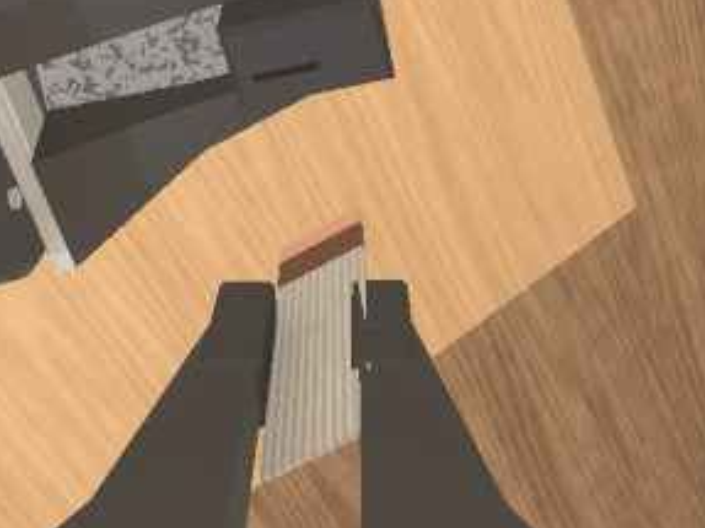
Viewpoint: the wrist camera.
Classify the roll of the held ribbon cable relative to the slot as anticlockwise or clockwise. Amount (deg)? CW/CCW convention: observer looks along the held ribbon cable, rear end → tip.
anticlockwise, 18°

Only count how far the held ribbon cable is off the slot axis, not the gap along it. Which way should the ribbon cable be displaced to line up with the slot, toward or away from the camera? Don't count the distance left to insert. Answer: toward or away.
away

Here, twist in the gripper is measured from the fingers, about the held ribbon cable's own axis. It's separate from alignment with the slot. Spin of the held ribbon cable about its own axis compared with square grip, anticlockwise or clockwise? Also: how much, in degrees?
anticlockwise, 29°

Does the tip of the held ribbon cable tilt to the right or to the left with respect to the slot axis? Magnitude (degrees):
right, 1°

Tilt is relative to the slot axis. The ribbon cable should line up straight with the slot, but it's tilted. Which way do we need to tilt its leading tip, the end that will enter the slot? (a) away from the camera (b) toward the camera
b

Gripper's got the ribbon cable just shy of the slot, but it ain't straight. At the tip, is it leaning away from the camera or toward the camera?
Away
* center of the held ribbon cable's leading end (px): [321, 231]
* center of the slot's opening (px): [285, 72]
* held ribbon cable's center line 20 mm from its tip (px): [319, 312]
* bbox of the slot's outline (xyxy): [251, 62, 319, 82]
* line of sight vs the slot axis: 29°
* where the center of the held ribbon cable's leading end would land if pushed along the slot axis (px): [318, 58]
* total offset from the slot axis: 7.8 mm
